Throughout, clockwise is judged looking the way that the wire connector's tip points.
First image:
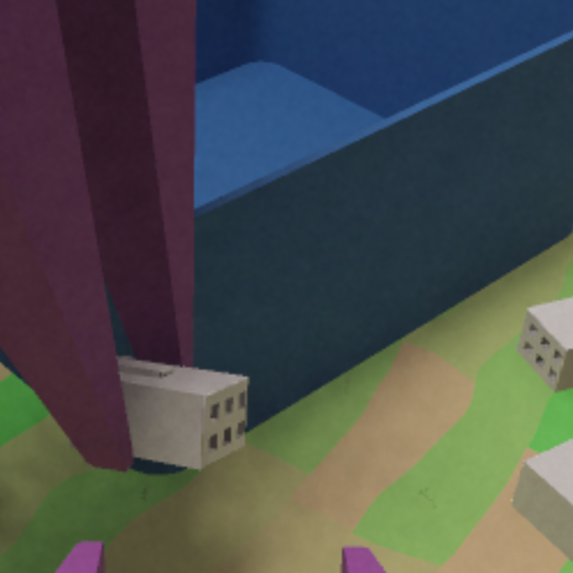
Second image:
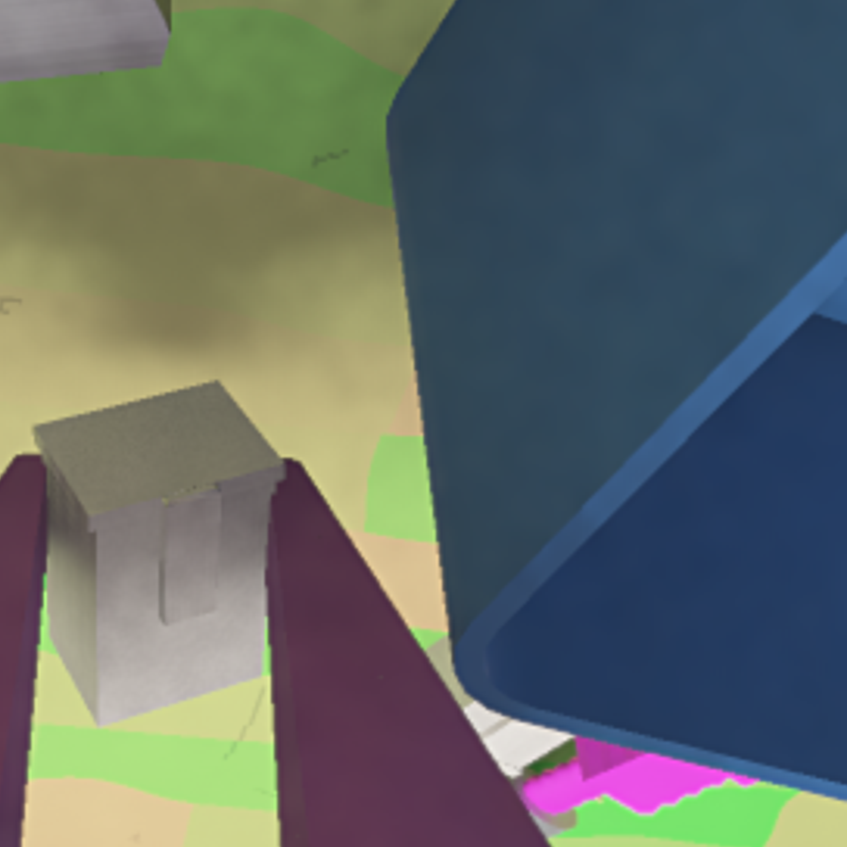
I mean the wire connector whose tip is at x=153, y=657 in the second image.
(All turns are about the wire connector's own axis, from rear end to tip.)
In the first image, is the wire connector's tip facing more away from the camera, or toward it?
toward
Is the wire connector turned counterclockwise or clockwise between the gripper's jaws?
counterclockwise
